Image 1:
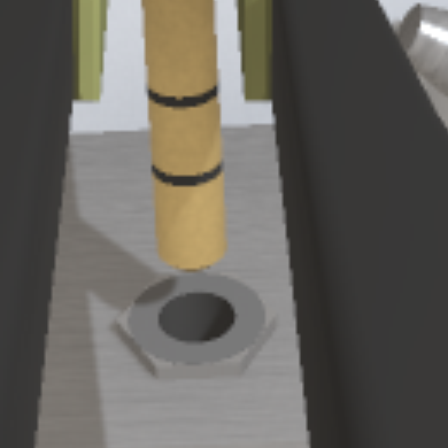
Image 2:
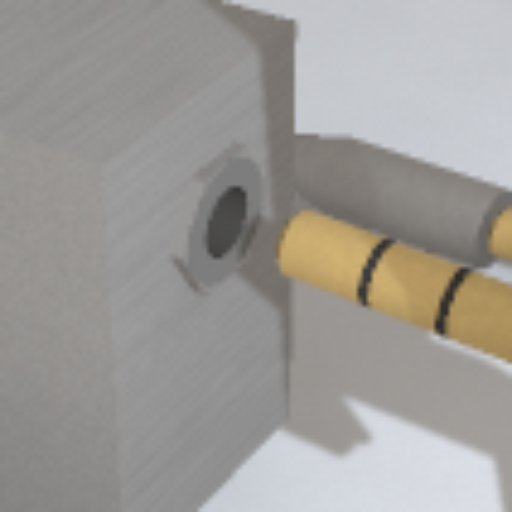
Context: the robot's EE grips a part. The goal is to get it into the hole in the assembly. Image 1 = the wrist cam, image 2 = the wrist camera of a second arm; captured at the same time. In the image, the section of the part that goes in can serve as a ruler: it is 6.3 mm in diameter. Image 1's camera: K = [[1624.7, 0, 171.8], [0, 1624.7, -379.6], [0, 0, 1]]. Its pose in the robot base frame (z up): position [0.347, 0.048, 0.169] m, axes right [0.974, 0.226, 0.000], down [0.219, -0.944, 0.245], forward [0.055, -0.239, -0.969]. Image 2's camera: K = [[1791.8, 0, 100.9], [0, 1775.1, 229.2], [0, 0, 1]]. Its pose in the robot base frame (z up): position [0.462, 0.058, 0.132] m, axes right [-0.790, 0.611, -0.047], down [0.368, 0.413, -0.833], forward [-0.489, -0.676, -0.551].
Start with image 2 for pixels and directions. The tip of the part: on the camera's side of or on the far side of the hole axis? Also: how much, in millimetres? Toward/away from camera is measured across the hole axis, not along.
Camera's side, 0.2 mm

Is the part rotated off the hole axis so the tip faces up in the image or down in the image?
Up

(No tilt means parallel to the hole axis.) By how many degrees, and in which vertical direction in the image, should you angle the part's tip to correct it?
2° down
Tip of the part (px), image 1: [192, 257]
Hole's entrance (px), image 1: [196, 317]
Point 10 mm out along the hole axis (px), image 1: [191, 221]
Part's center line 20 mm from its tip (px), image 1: [181, 53]
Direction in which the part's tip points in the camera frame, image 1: [0.05, 0.98, 0.21]
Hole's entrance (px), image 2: [226, 222]
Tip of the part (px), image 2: [288, 239]
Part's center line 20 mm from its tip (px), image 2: [490, 315]
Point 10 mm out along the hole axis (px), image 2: [320, 254]
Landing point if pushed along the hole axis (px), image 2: [227, 218]
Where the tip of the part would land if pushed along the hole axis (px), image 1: [195, 319]
